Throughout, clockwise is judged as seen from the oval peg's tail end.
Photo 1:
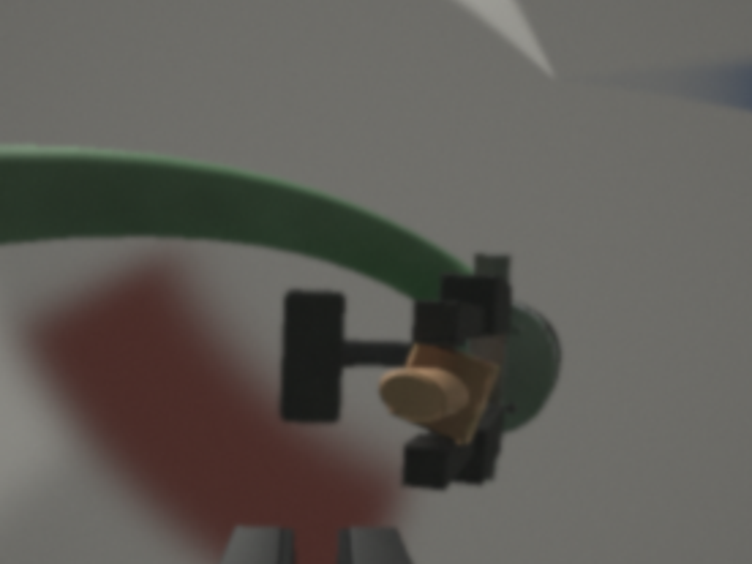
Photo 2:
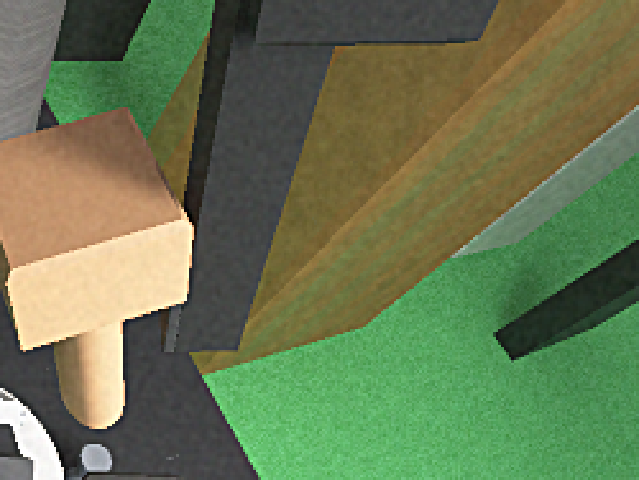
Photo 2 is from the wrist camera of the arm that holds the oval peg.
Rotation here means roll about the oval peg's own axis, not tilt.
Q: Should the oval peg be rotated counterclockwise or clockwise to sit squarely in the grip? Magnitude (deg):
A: 17 deg clockwise
